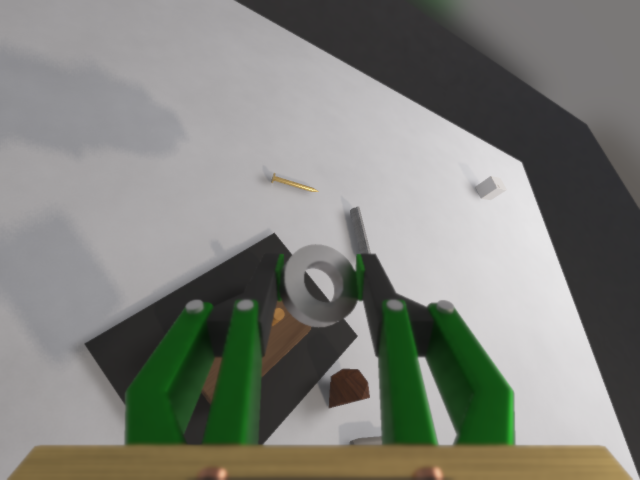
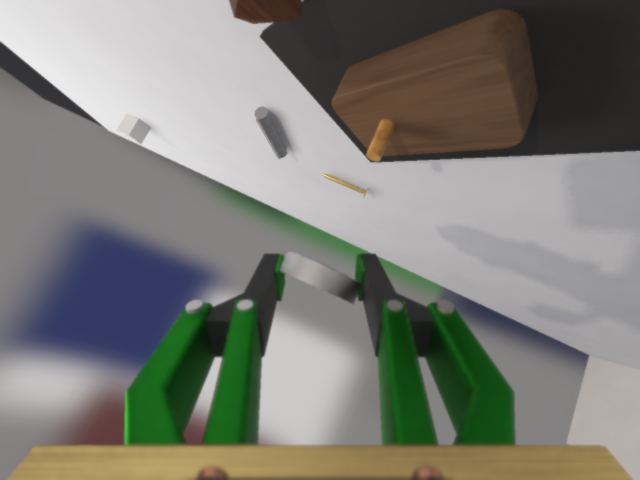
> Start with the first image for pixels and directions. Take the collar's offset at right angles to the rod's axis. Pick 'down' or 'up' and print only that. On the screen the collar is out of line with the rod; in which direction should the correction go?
up
